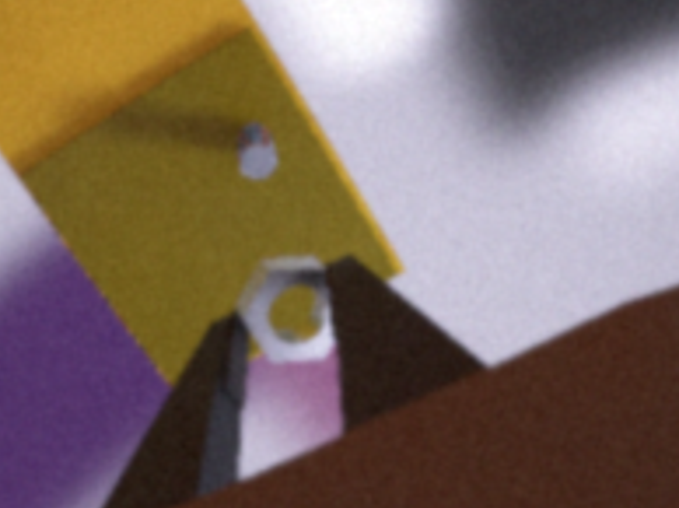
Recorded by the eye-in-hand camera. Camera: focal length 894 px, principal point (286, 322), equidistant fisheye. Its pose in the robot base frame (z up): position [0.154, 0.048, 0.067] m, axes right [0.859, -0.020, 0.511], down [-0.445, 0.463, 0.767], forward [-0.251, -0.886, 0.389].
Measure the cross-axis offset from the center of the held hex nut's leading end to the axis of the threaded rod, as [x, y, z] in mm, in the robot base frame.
[0.8, -0.1, -4.3]
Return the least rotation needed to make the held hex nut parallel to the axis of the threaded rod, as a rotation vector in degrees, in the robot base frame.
[2, 0, 11]
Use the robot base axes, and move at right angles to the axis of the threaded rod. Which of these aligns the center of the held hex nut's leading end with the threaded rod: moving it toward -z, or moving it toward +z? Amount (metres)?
0.0043 m -z
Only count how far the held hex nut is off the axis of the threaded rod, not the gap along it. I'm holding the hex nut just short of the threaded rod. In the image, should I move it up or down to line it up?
up
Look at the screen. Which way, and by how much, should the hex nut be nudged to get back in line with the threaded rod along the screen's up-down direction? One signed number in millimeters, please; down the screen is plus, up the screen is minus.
-4.1 mm
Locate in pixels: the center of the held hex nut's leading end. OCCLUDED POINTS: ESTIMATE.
(286, 301)
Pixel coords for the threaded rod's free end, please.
(257, 161)
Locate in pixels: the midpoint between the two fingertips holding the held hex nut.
(287, 297)
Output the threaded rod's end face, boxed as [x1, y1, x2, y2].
[239, 144, 275, 179]
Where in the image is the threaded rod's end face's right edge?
(276, 161)
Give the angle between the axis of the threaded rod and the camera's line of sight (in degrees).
14.3
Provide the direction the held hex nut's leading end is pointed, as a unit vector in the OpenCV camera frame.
[-0.22, -0.29, 0.93]
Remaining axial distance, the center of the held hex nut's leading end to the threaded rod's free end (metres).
Unclear from nearly end-on: roughly 0.0690 to 0.0930 m. A look from the side would help.
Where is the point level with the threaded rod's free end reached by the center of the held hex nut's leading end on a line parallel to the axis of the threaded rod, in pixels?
(263, 176)
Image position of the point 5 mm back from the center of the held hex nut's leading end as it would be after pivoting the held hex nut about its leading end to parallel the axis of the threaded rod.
(289, 313)
